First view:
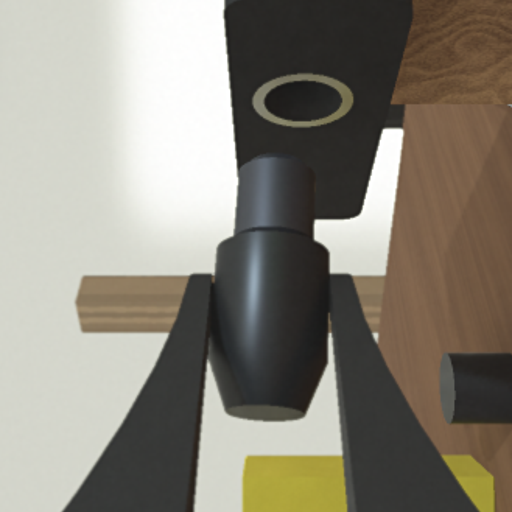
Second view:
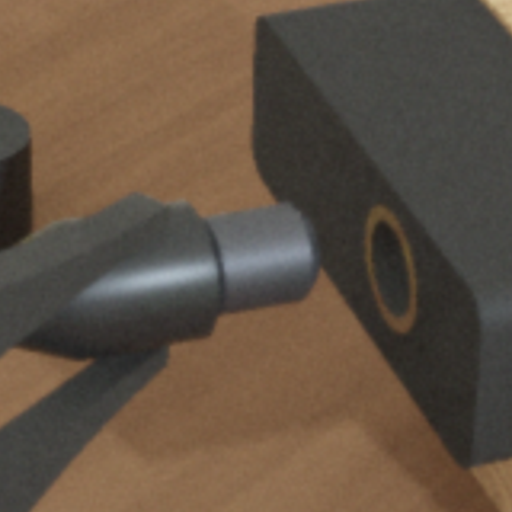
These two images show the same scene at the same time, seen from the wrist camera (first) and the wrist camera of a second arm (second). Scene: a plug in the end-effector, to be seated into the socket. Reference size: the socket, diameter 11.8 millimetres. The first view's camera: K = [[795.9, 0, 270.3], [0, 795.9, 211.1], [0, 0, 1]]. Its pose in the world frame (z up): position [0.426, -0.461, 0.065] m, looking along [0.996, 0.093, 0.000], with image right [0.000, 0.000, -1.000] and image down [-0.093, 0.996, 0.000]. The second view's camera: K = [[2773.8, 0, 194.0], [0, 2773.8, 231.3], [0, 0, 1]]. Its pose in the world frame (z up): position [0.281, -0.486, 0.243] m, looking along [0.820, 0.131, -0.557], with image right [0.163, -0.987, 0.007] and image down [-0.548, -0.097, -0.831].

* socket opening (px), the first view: (302, 101)
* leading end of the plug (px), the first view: (277, 166)
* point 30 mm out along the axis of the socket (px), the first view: (306, 292)
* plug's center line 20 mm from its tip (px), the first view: (271, 294)
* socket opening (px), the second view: (390, 269)
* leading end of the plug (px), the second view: (306, 249)
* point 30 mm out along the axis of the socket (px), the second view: (146, 318)
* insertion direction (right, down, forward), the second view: [0.94, -0.18, 0.28]
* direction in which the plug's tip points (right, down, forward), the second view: [0.93, -0.16, 0.33]
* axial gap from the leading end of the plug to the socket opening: 10.1 mm
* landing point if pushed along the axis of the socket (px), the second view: (386, 234)
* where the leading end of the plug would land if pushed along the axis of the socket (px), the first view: (277, 107)

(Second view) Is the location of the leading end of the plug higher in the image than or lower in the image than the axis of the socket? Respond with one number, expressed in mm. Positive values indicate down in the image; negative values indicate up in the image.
-4.1

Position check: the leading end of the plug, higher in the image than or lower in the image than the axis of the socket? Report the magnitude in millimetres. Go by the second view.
4.1 mm higher

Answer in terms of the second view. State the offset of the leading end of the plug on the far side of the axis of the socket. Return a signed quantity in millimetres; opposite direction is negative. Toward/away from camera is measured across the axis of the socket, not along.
-1.0

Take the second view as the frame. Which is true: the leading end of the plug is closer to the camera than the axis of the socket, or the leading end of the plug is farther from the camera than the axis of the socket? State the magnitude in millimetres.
1.0 mm closer

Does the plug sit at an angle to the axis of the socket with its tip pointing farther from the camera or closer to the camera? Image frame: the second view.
farther

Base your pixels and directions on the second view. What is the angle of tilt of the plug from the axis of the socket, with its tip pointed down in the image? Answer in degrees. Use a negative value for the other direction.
1

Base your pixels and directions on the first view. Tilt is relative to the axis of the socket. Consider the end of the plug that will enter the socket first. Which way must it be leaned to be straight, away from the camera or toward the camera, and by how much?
Toward the camera, 2°

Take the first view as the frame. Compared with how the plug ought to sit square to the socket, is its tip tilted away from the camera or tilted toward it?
Away from the camera
